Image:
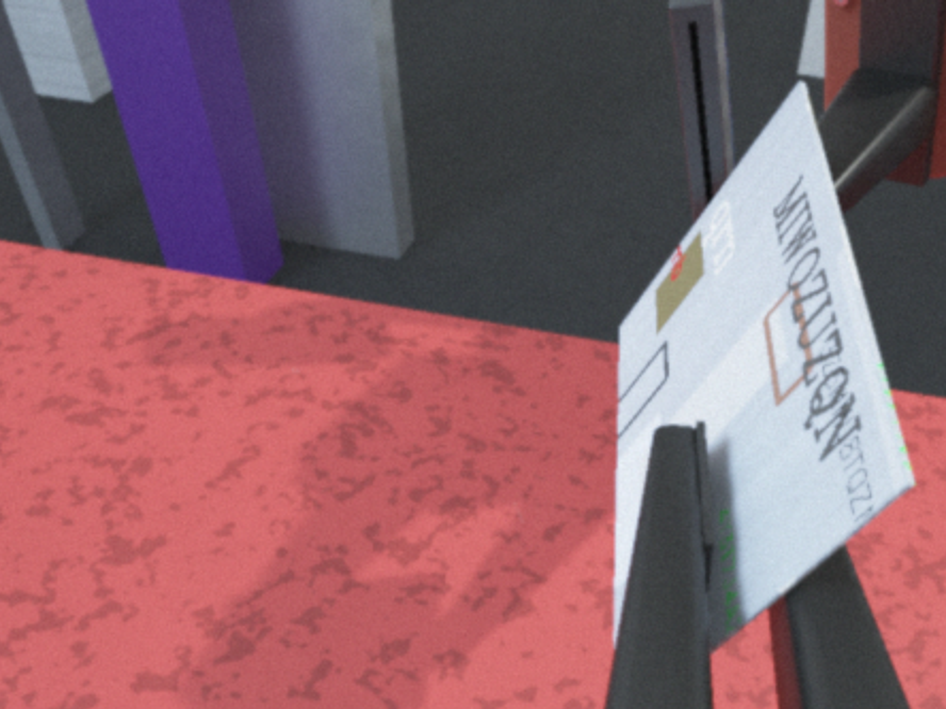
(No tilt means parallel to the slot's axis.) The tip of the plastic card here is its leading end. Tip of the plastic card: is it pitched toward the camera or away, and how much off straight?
Away, 4°

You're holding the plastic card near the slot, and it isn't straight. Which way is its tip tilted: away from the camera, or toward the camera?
away

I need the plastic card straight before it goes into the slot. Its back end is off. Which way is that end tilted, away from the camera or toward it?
Toward the camera.

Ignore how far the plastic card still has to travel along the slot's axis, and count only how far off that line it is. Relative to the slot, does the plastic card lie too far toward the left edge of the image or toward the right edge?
It lies too far toward the left edge.

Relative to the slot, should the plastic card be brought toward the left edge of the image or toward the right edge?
It should be brought toward the right edge.

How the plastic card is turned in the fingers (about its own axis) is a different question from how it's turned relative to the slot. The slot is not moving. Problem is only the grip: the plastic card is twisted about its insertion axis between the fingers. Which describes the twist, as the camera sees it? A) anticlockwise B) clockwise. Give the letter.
B

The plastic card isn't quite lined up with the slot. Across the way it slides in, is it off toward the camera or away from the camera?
away

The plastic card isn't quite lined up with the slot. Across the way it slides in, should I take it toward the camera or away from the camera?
toward

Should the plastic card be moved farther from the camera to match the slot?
No

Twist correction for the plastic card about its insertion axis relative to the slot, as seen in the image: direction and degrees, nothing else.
counterclockwise 40°

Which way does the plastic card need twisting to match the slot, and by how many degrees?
Counterclockwise, 40°

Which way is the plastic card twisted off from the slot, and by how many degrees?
Clockwise, 40°

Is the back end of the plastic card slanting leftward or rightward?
It slants rightward.

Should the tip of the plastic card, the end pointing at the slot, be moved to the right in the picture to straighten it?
Yes
